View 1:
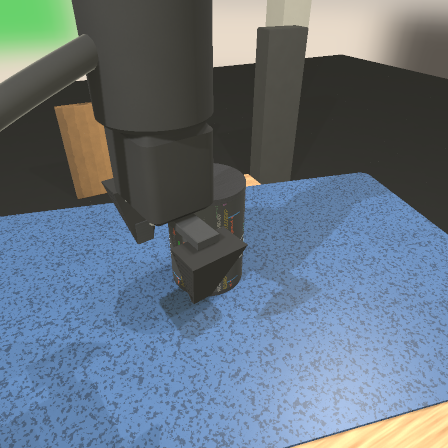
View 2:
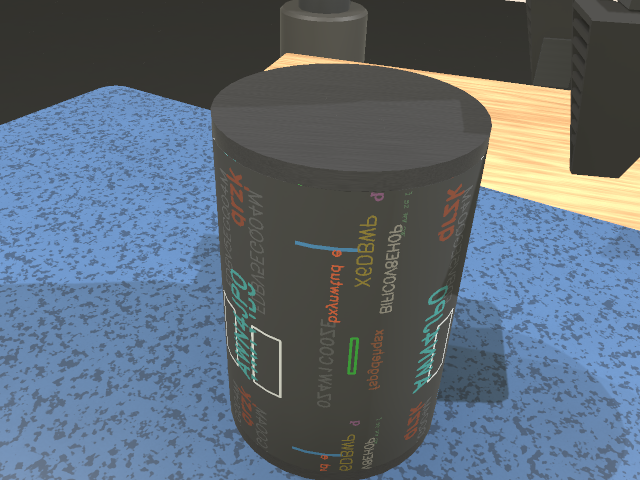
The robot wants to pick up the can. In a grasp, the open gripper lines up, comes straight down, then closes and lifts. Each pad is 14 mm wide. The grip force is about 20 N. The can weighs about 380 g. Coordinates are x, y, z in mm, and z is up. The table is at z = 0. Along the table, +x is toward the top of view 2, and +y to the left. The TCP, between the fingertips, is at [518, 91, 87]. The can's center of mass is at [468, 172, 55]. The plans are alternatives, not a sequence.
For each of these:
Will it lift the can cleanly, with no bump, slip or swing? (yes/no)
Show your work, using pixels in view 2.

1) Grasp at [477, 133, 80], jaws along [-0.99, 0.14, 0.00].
Open fingertips: [483, 262] and [466, 141]
Their height above the table: 80 mm
Way in: a finger hits the can at [459, 156].
Answer: no

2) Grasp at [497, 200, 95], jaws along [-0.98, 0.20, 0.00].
Open fingertips: [219, 167] and [287, 77]
Their height above the table: 95 mm
Way in: a finger hits the can at [240, 117].
Answer: no

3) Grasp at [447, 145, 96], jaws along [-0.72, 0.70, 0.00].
Open fingertips: [363, 255] and [533, 153]
Their height above the table: 96 mm
Way in: clear.
The fingers overlap it by 14 mm from their tips.
They meet a corner or a slope.
That's too steep for friction to hold.
Answer: no
